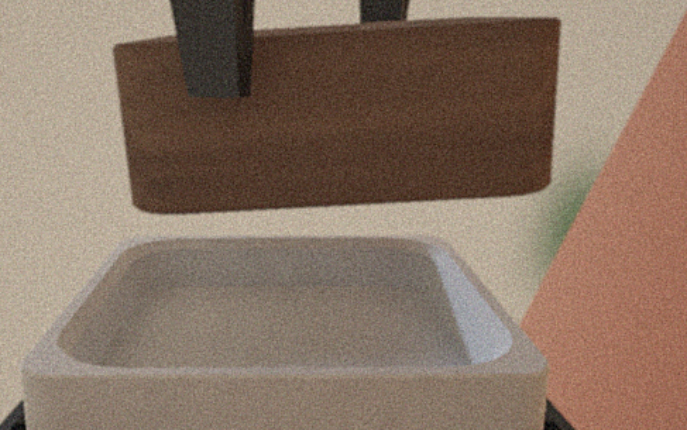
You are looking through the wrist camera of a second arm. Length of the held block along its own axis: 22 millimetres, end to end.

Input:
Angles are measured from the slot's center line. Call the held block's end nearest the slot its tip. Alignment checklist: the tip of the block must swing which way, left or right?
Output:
left
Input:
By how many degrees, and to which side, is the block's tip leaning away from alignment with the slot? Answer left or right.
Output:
3 degrees, right
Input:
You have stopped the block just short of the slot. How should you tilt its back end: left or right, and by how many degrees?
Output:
Right, 3°
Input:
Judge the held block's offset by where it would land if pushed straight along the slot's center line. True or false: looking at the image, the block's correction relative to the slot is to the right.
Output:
False
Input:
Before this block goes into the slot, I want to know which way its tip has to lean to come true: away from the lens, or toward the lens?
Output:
Toward the lens
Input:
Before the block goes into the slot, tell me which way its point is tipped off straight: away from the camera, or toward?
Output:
Away
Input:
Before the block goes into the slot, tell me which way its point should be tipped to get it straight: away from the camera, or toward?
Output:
Toward
